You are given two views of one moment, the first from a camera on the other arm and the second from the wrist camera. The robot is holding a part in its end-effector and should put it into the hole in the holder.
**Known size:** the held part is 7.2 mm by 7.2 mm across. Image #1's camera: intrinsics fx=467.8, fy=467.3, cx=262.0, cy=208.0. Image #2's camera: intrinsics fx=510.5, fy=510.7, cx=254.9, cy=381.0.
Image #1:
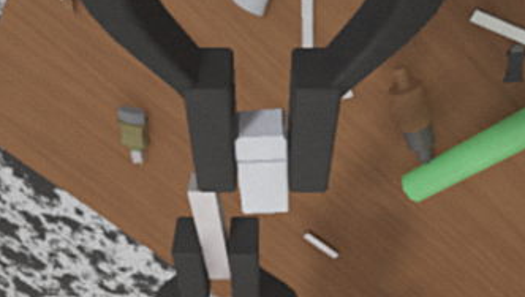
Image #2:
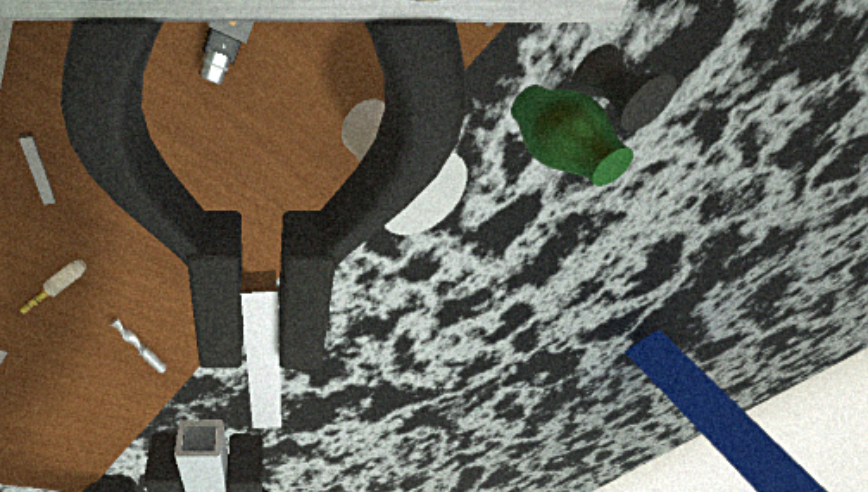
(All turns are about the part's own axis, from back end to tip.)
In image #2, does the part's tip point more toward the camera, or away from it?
away
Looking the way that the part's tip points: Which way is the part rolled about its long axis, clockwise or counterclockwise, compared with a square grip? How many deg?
counterclockwise, 3 deg
